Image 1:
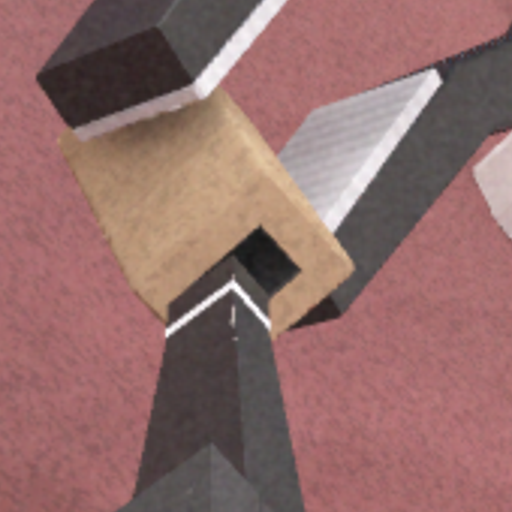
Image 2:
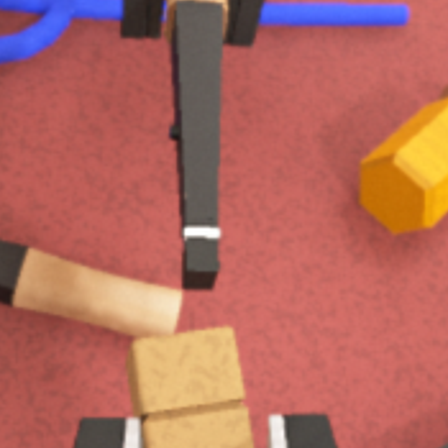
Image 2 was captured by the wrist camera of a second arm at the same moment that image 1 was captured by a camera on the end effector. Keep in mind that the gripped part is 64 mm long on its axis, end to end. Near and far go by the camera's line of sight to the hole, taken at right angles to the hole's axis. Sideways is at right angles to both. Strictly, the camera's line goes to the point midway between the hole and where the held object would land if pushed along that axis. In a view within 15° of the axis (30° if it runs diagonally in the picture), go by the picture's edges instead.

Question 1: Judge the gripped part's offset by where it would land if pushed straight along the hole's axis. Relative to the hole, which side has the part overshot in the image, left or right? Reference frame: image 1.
Left
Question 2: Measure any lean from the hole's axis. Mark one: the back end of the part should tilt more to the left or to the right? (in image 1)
right
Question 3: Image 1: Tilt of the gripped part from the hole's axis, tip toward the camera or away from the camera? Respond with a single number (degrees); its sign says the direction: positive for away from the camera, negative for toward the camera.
8
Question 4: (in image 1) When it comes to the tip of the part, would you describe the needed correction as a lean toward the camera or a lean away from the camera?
Toward
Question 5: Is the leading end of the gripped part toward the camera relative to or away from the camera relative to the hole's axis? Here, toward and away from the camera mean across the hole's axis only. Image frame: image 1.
Toward
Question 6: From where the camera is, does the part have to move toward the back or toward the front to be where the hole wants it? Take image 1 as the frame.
back
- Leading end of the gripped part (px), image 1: [218, 298]
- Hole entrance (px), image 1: [244, 279]
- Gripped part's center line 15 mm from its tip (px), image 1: [217, 402]
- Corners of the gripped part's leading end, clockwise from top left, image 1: [167, 302], [232, 252], [268, 294], [203, 342]
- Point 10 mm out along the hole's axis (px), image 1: [283, 342]
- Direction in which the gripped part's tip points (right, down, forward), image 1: [0.01, -0.54, 0.84]
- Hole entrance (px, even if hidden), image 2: [176, 343]
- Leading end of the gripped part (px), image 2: [200, 280]
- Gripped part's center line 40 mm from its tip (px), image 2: [195, 9]
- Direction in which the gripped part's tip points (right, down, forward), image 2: [0.02, 0.92, -0.39]
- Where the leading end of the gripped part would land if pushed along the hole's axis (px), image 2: [210, 340]
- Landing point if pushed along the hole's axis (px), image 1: [192, 254]
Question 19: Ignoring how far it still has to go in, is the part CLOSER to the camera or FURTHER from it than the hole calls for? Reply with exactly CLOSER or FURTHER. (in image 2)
FURTHER
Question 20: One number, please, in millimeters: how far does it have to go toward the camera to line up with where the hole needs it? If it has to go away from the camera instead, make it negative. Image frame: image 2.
+2.1 mm
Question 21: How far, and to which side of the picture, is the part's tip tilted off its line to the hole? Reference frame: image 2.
8° to the left
